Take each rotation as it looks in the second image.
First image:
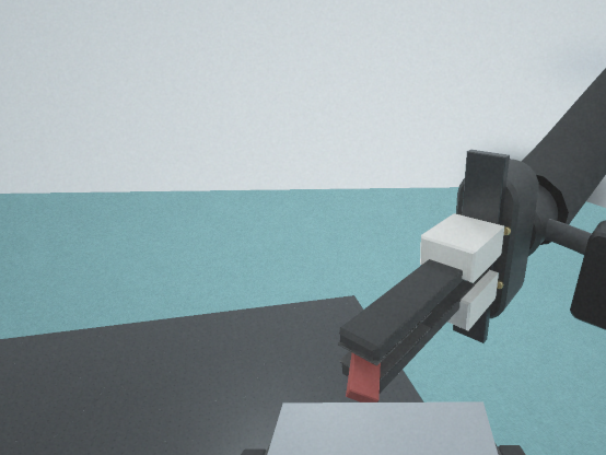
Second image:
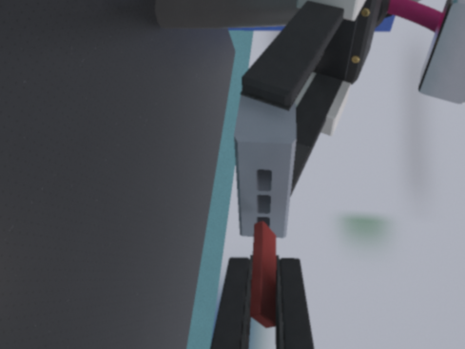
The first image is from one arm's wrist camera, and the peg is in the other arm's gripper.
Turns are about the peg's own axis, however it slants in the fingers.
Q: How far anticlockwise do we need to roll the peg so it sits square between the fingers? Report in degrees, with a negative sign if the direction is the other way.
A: -27
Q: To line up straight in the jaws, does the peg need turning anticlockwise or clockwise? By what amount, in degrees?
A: 27° clockwise
